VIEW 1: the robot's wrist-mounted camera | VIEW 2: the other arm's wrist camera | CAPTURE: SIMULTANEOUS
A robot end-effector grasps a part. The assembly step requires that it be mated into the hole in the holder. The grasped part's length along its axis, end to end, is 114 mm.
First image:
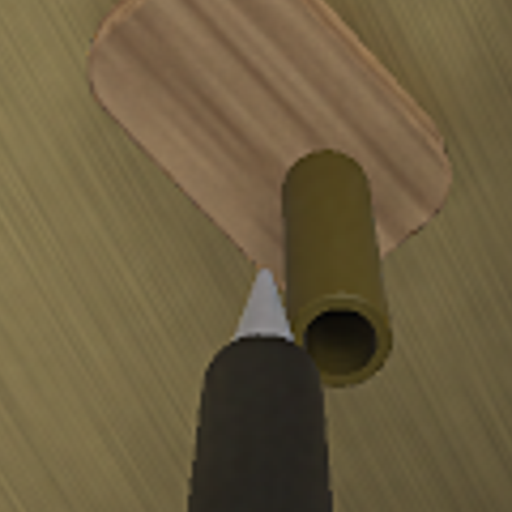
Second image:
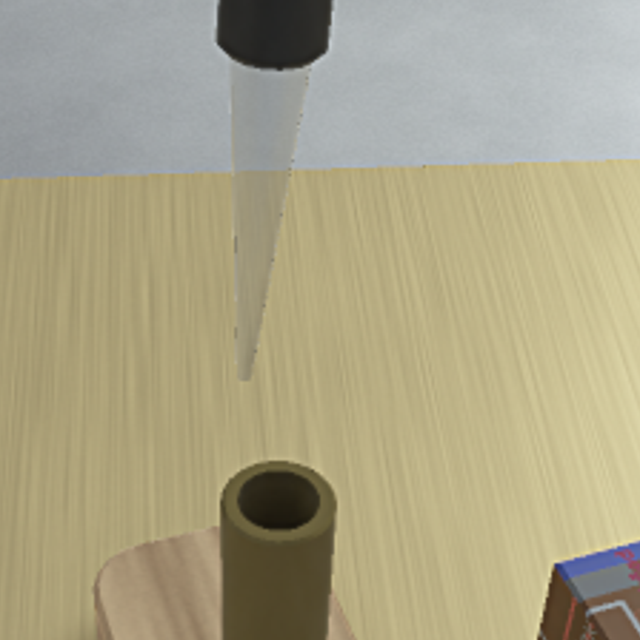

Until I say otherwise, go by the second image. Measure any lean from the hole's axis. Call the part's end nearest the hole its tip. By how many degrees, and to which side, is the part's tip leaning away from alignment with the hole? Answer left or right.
3 degrees, left
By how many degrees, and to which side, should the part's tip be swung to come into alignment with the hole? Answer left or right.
3 degrees, right
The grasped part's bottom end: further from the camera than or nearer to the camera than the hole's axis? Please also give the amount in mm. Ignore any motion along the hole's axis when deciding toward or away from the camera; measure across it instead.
14 mm further
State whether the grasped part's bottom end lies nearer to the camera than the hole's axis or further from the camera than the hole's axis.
Further
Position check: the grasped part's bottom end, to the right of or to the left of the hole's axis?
Left
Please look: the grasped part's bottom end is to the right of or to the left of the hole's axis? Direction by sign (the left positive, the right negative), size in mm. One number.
4
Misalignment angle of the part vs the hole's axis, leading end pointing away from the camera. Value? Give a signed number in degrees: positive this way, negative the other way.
-10
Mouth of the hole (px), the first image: (339, 342)
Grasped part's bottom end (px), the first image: (264, 276)
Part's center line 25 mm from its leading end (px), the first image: (263, 343)
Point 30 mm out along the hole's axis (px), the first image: (352, 480)
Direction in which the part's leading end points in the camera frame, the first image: [0.00, -0.18, 0.98]
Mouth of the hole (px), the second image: (278, 500)
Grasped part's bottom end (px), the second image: (244, 377)
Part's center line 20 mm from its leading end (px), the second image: (257, 218)
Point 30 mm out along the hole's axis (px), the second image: (285, 285)
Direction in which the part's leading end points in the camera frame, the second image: [-0.05, 0.82, 0.57]
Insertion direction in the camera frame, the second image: [0.02, 0.72, 0.69]
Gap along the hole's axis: 5 mm
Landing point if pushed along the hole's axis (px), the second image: (243, 410)
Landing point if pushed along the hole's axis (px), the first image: (264, 257)
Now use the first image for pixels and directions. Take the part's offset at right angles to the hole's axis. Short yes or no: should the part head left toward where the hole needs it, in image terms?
No
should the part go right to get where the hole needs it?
yes
